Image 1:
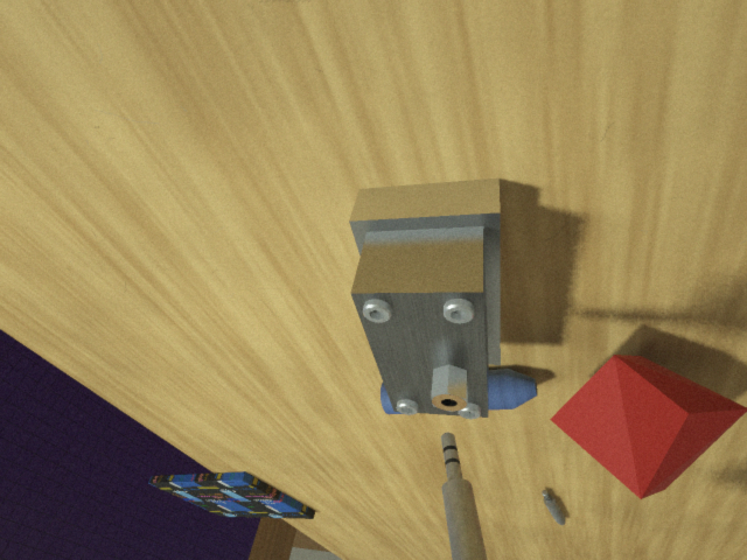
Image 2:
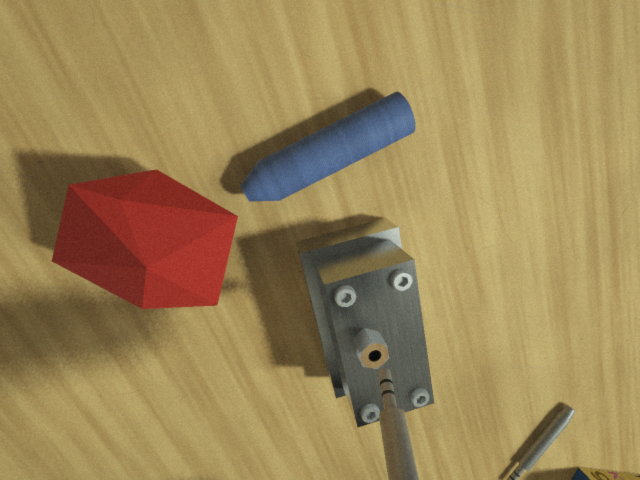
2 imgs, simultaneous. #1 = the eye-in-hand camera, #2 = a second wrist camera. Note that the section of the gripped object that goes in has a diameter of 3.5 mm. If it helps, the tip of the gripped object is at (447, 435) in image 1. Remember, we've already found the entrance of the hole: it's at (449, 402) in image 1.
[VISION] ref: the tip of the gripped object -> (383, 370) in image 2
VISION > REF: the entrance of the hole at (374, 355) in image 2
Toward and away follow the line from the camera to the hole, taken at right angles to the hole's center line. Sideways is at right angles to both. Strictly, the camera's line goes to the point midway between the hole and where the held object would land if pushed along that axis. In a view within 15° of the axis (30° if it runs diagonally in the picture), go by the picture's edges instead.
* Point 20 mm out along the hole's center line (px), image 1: (444, 481)
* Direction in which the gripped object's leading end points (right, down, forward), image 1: [0.00, -0.55, 0.84]
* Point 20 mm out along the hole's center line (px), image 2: (398, 399)
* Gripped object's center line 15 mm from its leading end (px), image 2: (392, 418)
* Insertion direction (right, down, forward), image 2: [-0.17, -0.30, 0.94]
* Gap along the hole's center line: 8.6 mm
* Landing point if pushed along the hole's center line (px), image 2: (374, 353)
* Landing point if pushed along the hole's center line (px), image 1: (449, 404)
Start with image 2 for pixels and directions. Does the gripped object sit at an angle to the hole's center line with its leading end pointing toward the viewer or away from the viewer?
Toward
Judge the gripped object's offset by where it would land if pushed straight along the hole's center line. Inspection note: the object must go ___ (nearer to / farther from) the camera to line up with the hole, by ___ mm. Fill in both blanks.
Farther from, 0.8 mm
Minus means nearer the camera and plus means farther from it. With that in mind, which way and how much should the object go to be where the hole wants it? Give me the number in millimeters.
+0.8 mm
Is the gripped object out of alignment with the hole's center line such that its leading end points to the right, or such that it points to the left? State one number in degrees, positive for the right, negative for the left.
16
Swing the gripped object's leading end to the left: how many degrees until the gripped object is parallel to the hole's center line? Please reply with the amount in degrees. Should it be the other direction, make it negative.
16
